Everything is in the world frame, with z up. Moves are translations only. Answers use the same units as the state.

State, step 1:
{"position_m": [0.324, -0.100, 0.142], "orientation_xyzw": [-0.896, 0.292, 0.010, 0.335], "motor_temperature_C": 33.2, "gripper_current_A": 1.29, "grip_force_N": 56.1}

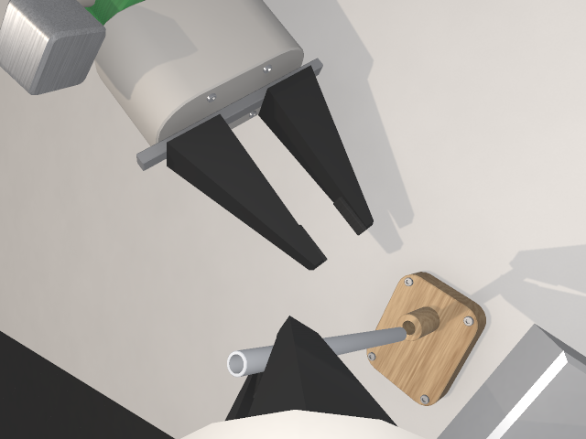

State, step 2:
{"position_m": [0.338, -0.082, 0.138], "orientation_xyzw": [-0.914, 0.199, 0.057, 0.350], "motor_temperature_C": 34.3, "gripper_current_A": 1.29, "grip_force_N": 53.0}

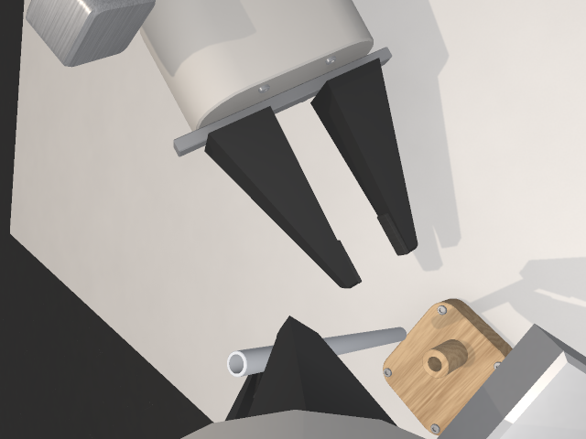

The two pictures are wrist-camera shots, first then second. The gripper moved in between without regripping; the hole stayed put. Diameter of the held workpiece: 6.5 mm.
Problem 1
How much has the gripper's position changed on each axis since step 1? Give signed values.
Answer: [0.014, 0.018, -0.004]
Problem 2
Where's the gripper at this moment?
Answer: [0.338, -0.082, 0.138]
